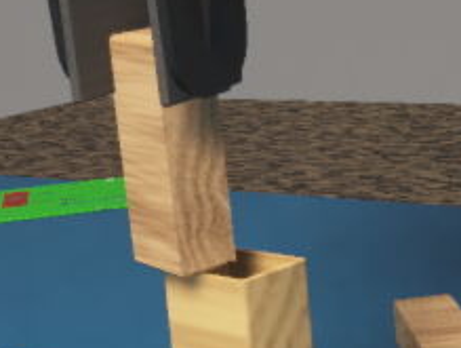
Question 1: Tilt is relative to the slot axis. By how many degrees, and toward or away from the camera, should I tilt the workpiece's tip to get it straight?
3 degrees, toward the camera.
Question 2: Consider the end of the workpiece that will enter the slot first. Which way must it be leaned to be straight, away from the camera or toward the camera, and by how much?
Toward the camera, 3°
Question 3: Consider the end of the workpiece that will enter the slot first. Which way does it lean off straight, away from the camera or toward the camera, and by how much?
Away from the camera, 3°
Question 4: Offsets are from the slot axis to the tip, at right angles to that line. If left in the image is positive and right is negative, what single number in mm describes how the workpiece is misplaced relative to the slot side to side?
+8.6 mm
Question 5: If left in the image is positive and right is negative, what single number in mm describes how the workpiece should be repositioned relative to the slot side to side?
-8.6 mm
